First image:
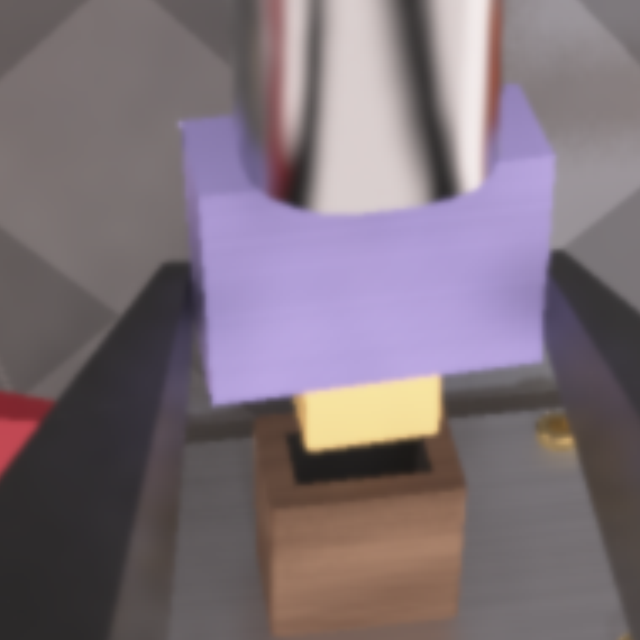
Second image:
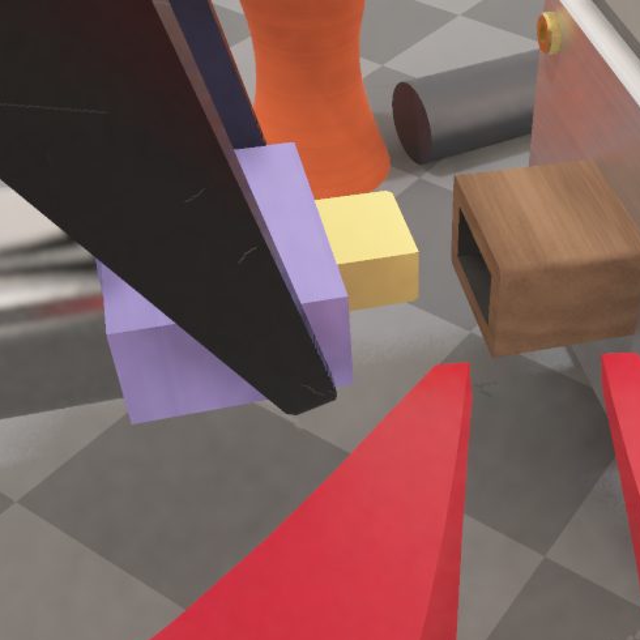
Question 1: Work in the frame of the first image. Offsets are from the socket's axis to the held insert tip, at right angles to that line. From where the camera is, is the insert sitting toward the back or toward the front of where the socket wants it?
front
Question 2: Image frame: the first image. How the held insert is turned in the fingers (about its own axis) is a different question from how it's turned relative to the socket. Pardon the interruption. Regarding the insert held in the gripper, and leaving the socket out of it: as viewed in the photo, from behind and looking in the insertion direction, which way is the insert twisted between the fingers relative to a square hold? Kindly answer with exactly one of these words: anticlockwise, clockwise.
anticlockwise
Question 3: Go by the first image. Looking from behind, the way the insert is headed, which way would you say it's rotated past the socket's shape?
Counterclockwise.
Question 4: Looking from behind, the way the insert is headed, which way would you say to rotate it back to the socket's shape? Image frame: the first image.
Clockwise.
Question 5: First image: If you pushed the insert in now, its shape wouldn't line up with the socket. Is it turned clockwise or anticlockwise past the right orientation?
It's turned anticlockwise past it.
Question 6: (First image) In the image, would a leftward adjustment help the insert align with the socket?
Yes
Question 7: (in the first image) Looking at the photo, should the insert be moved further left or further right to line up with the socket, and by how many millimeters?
Further left, 0.7 mm
